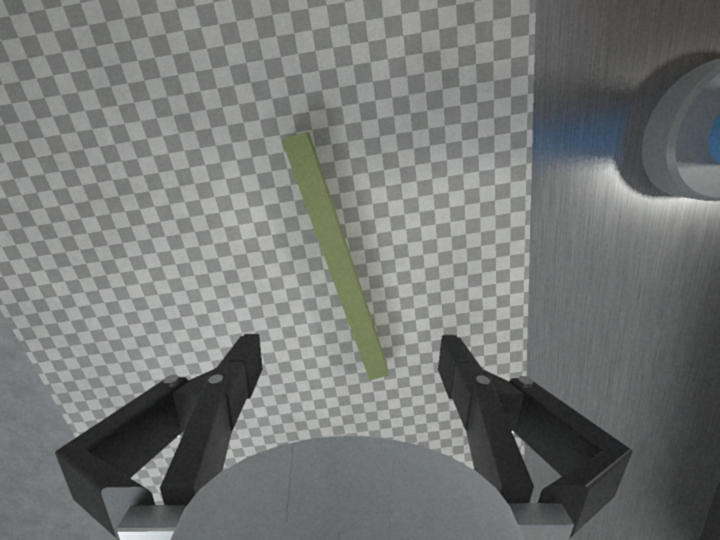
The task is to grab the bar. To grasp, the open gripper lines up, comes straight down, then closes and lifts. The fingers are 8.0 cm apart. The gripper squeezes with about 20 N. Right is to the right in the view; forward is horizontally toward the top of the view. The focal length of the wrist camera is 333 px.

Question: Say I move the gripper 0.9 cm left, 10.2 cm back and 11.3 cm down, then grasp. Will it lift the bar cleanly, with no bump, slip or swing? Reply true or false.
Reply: false
